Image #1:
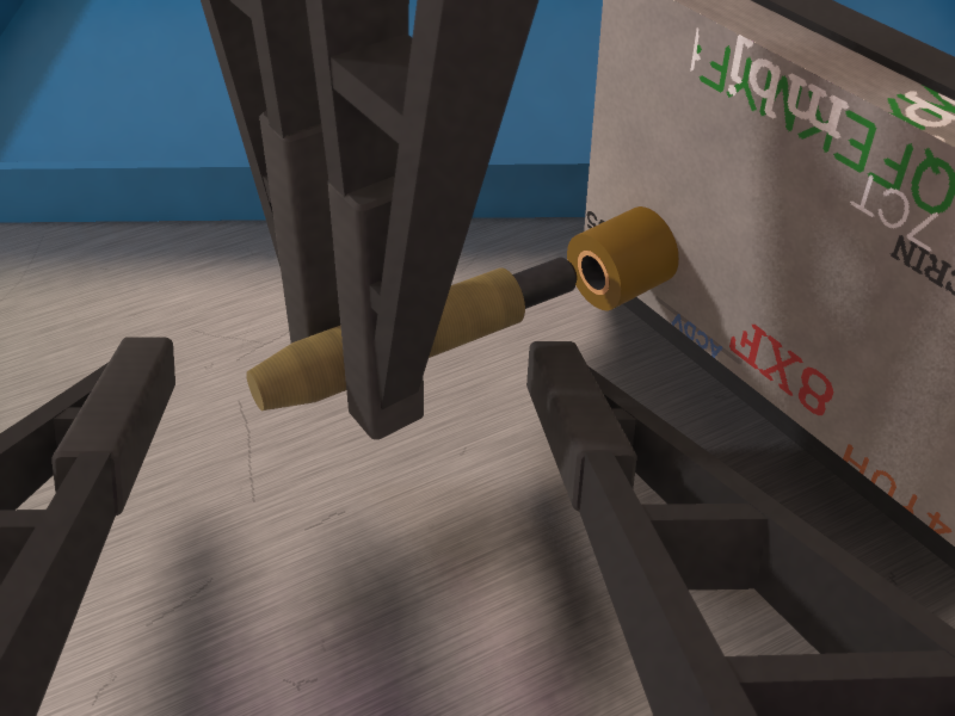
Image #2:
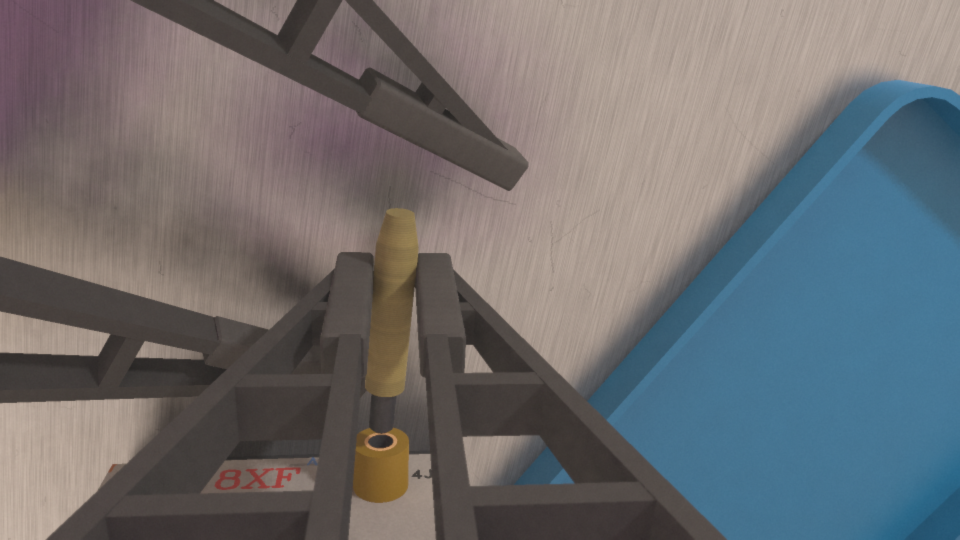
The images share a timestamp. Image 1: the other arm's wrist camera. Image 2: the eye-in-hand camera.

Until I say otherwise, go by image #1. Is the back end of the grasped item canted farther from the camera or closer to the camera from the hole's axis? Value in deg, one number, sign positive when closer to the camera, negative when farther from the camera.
-1
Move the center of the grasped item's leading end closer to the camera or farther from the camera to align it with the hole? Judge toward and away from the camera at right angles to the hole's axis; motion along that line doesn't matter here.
farther
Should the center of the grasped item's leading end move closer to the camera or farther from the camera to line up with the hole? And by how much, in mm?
farther, 1.8 mm
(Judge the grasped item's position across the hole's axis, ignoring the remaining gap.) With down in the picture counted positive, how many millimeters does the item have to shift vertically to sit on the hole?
1.6 mm
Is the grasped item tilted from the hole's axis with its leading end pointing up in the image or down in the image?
down
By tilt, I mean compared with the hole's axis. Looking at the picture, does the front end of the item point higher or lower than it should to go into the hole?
lower
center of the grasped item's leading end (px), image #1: (569, 272)
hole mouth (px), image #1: (593, 272)
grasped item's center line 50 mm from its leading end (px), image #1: (262, 388)
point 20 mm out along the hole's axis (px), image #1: (489, 324)
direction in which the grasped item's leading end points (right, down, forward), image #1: [0.85, -0.34, 0.40]
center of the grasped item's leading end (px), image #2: (380, 428)
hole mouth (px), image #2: (380, 441)
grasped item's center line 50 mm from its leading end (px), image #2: (399, 217)
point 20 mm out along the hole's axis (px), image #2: (381, 363)
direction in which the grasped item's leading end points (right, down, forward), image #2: [-0.13, 0.92, 0.37]
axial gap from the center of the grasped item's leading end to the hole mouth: 4.9 mm
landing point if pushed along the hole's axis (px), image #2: (380, 447)
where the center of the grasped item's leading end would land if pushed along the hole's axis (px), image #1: (594, 260)
